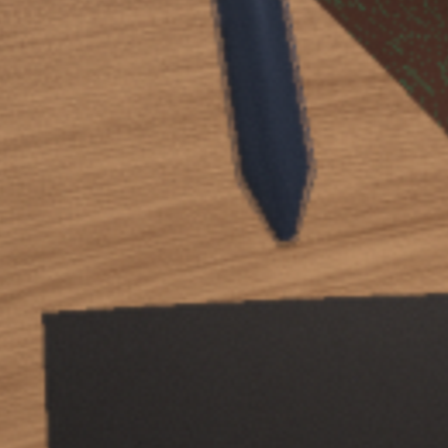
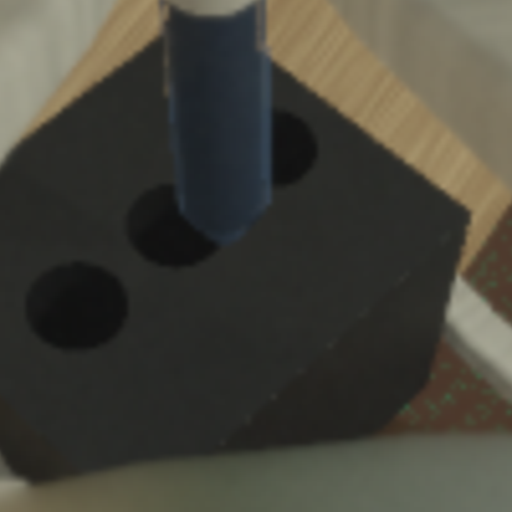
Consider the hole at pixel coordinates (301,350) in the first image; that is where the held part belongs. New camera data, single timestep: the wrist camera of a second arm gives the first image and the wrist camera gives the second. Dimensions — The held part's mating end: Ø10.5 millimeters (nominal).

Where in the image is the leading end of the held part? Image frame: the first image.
(286, 244)
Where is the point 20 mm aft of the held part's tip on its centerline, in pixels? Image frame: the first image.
(265, 105)
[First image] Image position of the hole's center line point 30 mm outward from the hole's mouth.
(284, 145)
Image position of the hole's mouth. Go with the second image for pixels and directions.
(175, 224)
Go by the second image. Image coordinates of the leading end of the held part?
(225, 236)
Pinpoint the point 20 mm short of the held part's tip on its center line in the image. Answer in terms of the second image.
(220, 144)
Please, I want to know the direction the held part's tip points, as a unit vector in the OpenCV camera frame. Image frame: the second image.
[0.03, 0.68, 0.73]
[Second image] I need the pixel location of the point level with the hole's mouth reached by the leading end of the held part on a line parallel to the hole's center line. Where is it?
(222, 285)
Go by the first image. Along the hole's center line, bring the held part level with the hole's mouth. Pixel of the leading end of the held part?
(293, 331)
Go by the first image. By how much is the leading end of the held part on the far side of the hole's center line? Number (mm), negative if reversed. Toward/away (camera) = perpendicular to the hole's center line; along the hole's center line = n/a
-10.7
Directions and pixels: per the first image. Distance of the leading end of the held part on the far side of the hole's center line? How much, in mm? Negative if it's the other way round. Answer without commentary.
-10.7
